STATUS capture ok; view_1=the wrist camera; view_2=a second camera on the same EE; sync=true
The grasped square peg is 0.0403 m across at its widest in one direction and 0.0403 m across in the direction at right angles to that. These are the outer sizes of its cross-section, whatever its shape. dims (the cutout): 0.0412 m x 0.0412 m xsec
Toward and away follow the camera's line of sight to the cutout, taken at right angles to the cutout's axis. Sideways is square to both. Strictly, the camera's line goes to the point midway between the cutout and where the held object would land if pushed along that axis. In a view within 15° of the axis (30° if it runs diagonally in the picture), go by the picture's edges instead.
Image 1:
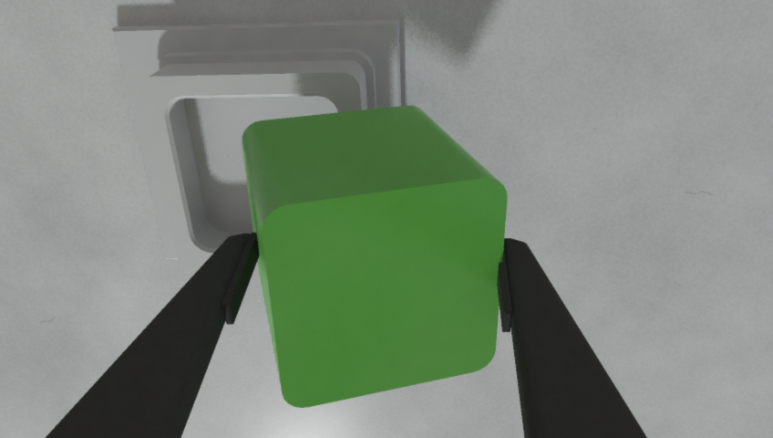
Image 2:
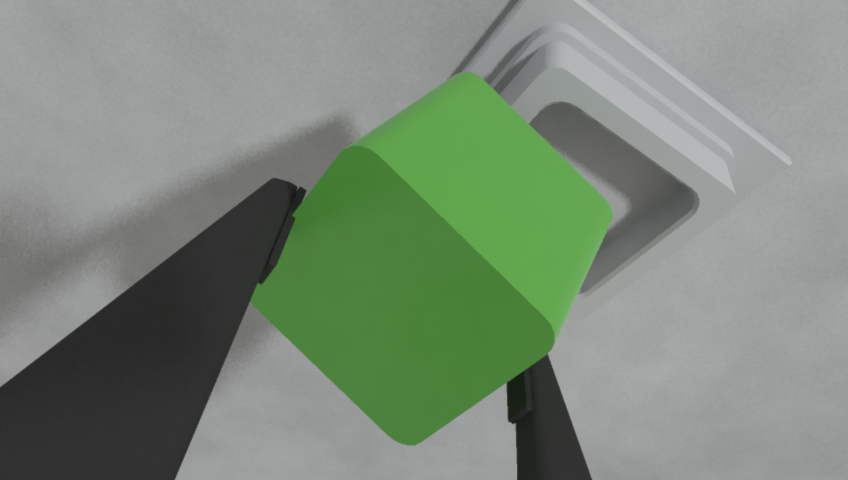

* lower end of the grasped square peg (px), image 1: (341, 199)
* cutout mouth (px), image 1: (261, 178)
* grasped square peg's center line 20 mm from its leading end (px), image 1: (362, 240)
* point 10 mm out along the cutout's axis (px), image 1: (250, 196)
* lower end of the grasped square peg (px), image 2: (476, 204)
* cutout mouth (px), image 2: (566, 212)
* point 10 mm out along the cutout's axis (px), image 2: (566, 241)
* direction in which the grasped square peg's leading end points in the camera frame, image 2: [0.41, -0.44, 0.80]
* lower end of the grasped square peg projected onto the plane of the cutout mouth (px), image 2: (482, 163)
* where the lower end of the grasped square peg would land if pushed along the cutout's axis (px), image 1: (349, 173)

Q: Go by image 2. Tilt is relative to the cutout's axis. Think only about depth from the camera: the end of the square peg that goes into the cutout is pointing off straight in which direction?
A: Away from the camera

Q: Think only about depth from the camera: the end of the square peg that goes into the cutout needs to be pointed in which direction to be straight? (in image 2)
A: Toward the camera

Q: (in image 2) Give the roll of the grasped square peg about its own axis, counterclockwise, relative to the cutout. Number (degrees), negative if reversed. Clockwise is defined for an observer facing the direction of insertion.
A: -1.2

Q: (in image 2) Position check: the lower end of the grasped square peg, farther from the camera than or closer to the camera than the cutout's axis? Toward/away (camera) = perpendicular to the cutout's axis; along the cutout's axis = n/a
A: closer

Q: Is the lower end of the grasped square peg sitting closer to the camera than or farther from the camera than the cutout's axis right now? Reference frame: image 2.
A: closer

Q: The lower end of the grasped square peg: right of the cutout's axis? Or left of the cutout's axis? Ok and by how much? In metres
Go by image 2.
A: 0.0187 m left

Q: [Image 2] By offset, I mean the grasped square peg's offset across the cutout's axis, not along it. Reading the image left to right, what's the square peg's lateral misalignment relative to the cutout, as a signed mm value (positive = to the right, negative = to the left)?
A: -18.7 mm

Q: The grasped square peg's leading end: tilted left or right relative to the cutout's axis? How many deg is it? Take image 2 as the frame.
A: 15.7° right

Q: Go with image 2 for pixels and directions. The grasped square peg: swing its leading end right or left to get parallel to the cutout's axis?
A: left
